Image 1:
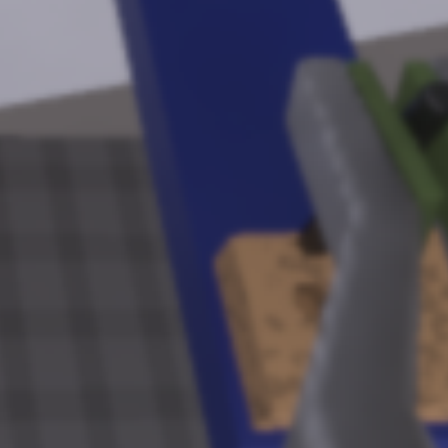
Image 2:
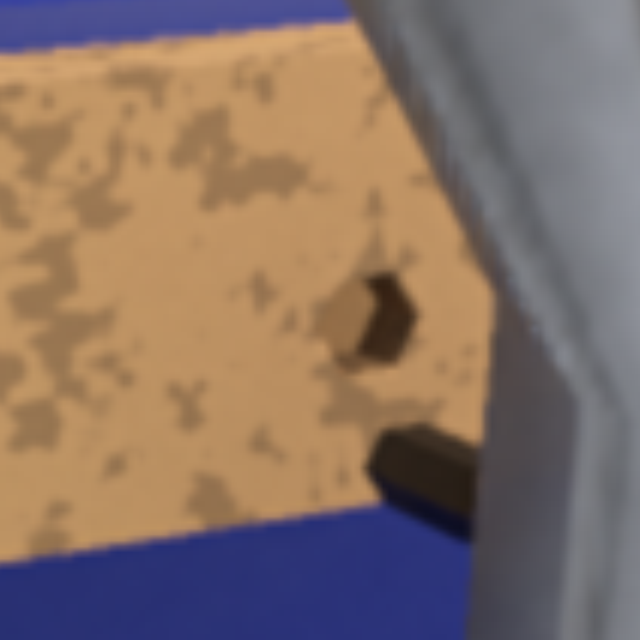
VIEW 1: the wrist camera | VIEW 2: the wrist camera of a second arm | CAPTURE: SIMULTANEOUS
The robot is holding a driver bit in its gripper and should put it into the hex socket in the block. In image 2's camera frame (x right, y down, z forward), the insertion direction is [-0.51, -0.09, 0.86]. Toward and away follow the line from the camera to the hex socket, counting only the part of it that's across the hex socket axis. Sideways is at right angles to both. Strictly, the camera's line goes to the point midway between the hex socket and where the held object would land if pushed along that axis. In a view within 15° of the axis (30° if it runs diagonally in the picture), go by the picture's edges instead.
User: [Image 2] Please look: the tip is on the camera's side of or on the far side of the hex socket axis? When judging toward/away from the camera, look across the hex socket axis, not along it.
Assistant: Far side

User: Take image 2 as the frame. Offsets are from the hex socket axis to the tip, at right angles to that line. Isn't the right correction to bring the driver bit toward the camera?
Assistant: Yes
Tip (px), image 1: (311, 244)
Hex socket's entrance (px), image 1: (313, 299)
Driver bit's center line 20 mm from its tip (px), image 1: (365, 183)
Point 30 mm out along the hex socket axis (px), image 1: (401, 211)
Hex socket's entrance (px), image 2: (369, 325)
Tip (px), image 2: (402, 462)
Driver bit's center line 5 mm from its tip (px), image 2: (450, 484)
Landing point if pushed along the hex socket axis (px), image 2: (369, 447)
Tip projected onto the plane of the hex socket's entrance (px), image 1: (302, 253)
